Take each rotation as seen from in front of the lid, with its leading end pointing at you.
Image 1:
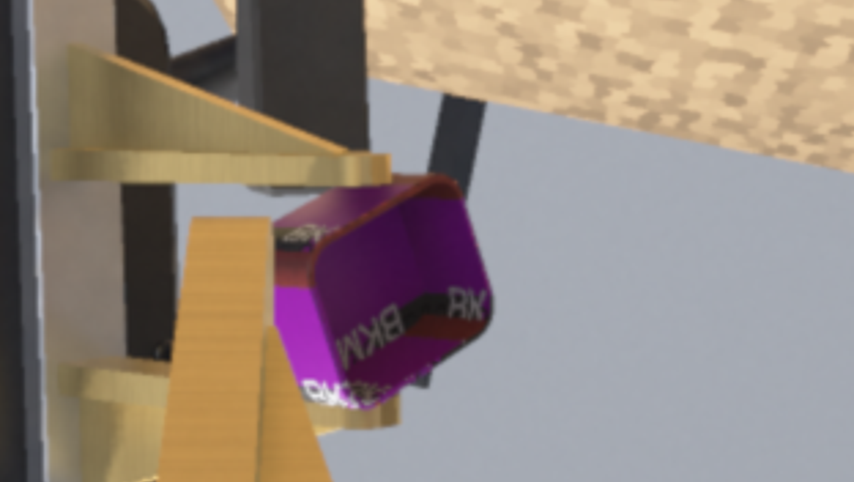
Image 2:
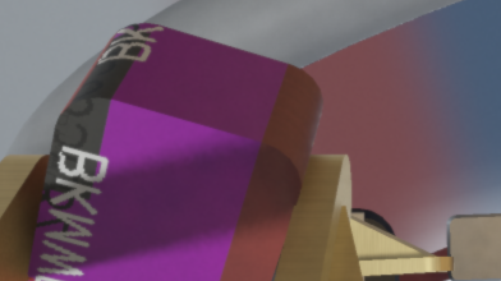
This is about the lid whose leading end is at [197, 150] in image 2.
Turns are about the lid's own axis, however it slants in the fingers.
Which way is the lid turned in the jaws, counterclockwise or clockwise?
Counterclockwise
